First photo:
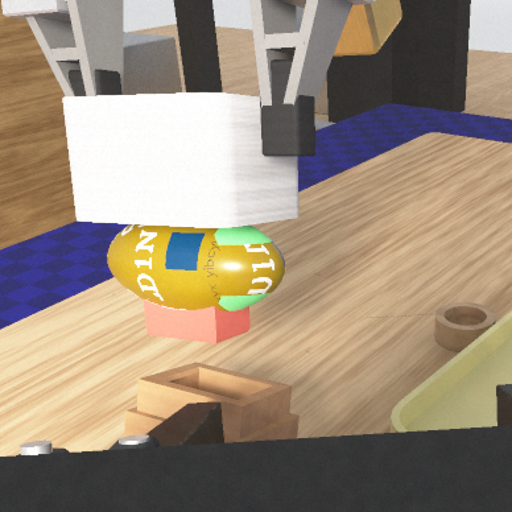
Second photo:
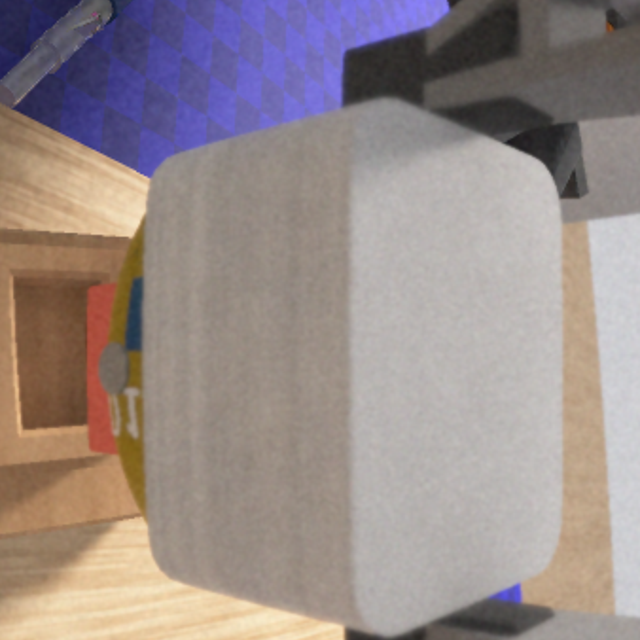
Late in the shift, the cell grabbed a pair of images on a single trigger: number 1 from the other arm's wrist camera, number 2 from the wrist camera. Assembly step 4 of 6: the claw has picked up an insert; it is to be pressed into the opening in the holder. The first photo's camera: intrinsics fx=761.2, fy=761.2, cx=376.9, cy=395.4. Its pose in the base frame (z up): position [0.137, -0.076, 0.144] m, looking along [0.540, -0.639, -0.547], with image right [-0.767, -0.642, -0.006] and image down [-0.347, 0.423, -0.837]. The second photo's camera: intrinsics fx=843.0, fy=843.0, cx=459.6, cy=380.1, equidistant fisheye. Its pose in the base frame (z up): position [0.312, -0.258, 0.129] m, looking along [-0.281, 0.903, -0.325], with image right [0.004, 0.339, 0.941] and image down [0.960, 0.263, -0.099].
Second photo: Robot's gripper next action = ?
Tilt the insert's rear end 6.4° toward the top of the picture and 2.7° toward the viewer, pivoting on its leading end. Move the insert 4.5 mm toward the top of the picture and 2.7 mm toward the viewer. Then guide it straight in.
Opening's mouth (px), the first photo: (217, 382)
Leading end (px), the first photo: (199, 333)
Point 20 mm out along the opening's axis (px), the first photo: (222, 306)
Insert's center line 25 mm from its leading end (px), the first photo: (191, 232)
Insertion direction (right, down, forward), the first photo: [-0.12, 0.95, 0.28]
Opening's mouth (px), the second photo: (64, 351)
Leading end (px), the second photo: (129, 368)
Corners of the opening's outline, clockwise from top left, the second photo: (15, 275), (104, 278), (113, 423), (24, 430)
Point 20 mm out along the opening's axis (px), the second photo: (132, 332)
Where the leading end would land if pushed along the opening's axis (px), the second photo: (86, 377)
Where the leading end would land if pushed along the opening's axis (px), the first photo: (196, 381)
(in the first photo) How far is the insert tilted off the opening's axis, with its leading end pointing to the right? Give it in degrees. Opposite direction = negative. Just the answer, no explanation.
6.9
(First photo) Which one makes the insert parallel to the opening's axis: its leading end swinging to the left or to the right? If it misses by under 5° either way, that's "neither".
Left
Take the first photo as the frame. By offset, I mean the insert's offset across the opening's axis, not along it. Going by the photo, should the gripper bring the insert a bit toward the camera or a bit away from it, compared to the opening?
A bit away from the camera, 0.6 mm.
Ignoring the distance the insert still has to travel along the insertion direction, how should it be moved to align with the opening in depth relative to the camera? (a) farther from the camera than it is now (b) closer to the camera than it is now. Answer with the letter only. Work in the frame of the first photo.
a
